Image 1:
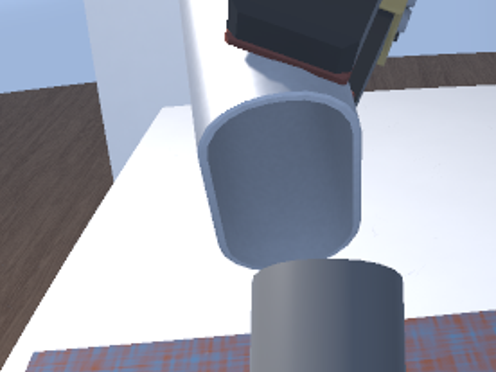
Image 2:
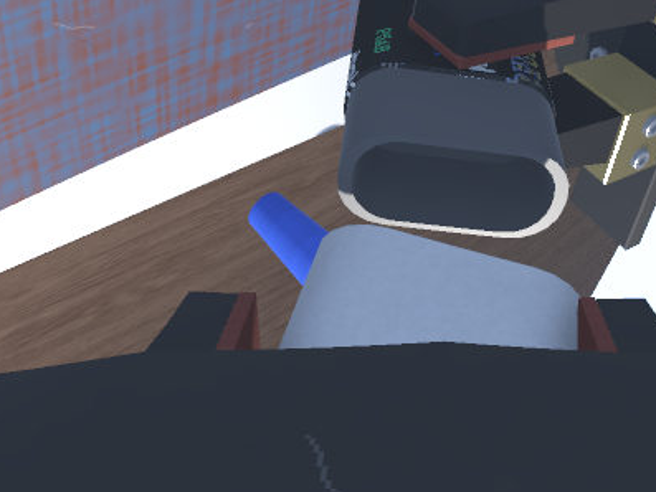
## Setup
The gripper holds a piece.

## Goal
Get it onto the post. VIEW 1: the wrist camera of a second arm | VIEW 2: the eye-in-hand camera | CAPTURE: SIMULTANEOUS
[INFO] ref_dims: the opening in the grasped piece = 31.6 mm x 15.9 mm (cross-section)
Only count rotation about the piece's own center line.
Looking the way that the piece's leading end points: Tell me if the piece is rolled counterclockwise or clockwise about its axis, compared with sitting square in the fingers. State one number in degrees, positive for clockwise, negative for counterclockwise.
7

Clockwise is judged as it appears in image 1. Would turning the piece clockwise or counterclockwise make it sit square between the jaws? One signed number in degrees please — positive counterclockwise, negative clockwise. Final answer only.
-7

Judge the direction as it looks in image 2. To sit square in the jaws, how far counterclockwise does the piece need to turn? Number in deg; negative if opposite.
7

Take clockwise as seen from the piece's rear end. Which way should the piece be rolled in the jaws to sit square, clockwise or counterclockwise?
counterclockwise
